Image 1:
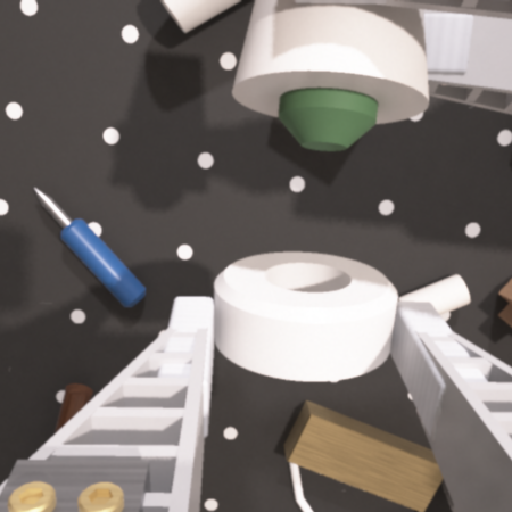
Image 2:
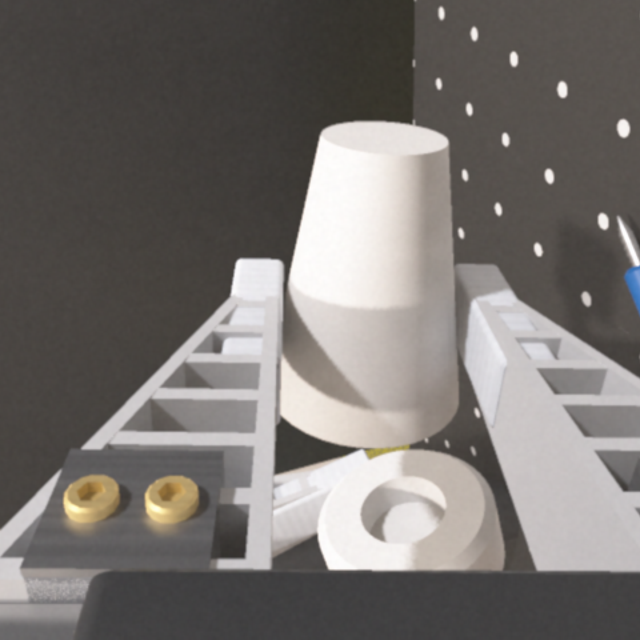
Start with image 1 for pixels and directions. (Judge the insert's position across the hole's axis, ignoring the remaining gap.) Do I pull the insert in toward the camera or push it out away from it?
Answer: Push it out away from the camera, 4 mm.
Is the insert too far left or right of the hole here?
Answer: right
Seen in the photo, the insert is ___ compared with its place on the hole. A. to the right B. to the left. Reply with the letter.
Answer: A
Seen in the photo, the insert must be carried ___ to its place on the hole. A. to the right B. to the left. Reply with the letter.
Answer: B
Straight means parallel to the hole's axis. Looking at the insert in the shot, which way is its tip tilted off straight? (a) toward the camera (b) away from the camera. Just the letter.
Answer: a
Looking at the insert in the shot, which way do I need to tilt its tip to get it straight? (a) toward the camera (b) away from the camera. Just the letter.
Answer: b
